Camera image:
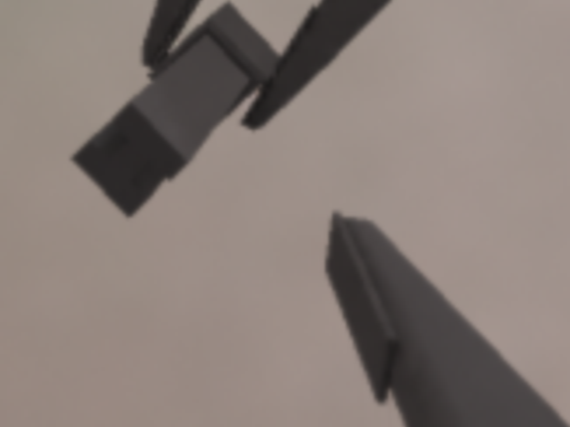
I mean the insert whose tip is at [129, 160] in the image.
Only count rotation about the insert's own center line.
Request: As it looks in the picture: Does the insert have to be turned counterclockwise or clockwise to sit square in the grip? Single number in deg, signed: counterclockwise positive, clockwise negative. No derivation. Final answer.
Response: 15.8
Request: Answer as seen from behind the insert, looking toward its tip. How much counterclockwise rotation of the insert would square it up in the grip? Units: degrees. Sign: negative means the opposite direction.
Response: -15.8
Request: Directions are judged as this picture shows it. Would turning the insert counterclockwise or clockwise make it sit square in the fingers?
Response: Counterclockwise
